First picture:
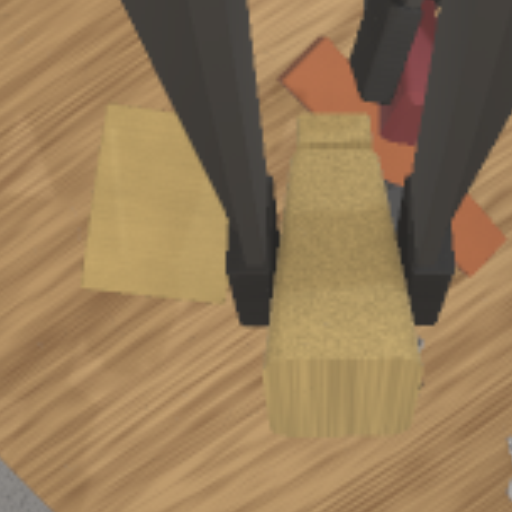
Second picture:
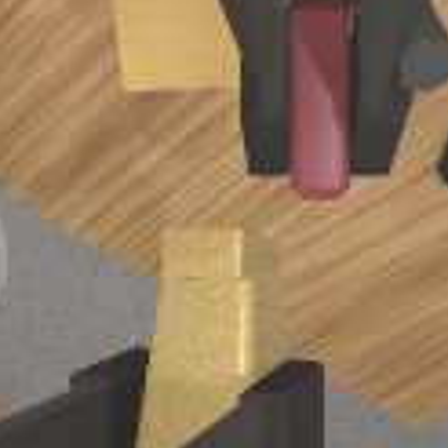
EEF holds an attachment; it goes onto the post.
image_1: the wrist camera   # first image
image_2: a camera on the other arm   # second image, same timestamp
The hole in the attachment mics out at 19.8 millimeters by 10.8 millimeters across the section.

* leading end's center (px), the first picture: (333, 154)
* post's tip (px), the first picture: (412, 125)
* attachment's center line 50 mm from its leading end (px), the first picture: (340, 350)
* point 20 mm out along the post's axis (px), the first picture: (418, 203)
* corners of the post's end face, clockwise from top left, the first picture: (412, 104), (438, 109), (413, 146), (388, 141)
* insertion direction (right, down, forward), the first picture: [0.01, -0.92, 0.39]
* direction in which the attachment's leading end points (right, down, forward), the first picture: [0.00, -0.82, 0.58]
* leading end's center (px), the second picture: (226, 235)
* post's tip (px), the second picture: (319, 197)
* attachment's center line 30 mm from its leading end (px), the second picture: (217, 396)
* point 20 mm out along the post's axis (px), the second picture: (318, 307)
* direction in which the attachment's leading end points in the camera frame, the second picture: [0.04, -0.98, 0.20]
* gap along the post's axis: 8 mm
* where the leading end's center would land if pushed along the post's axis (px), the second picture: (225, 195)
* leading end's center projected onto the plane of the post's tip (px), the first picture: (332, 126)
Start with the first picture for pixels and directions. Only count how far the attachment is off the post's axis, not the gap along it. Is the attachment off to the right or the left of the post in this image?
The left
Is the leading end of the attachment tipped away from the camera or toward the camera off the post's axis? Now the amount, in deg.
away, 12 deg
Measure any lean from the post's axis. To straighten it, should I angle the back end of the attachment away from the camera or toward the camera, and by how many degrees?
Away from the camera, 12 degrees
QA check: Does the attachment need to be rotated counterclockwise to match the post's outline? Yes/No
No
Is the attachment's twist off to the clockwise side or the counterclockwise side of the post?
counterclockwise
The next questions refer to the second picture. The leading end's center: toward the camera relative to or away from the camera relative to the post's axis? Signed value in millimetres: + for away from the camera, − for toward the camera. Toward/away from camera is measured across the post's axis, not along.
6
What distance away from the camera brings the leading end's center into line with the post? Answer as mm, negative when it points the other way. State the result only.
-6
